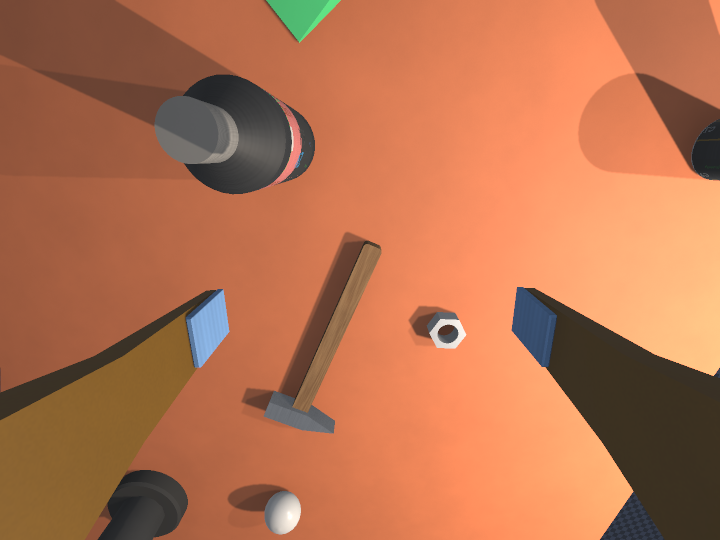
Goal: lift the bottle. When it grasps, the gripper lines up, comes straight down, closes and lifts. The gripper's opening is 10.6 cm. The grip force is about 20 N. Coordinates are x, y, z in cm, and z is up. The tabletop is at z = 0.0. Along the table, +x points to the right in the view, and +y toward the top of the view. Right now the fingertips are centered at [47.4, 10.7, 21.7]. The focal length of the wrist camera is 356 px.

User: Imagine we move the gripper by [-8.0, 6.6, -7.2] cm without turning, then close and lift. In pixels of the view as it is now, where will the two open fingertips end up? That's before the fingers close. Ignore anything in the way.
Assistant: [110, 134] and [315, 131]

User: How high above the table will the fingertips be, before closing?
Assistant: 14.4 cm

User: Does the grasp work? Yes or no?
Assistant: Yes
